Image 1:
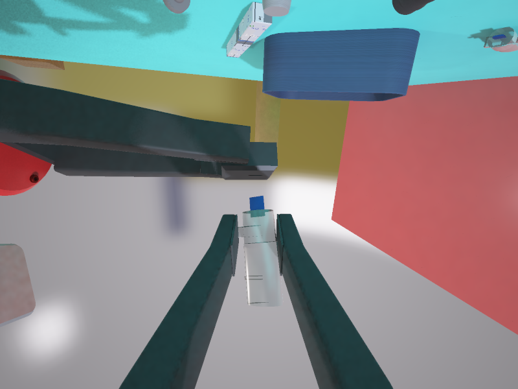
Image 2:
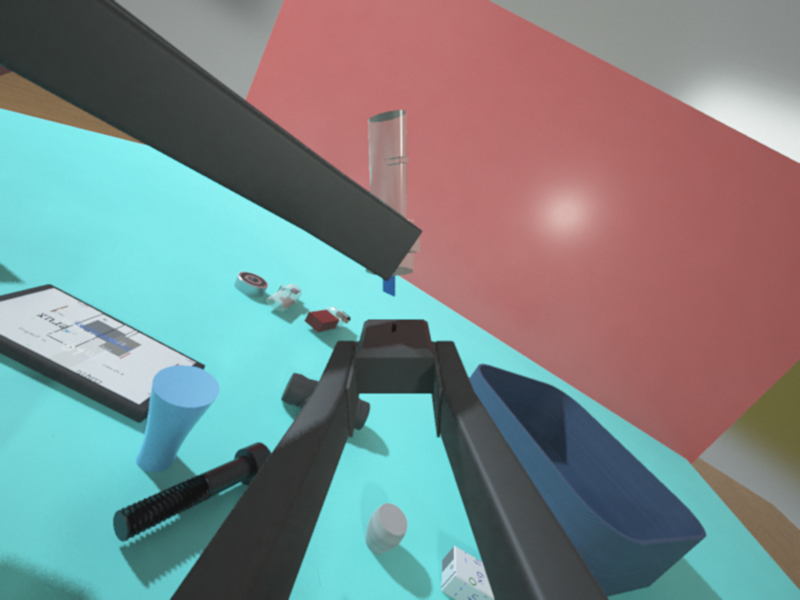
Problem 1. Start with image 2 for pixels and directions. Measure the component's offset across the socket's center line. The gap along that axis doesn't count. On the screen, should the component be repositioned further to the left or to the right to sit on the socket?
It should be repositioned further to the right.
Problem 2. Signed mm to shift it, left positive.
-1.5 mm
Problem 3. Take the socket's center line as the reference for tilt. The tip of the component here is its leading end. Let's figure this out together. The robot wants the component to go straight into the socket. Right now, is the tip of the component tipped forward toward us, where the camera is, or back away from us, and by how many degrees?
Forward toward us, 2 degrees.
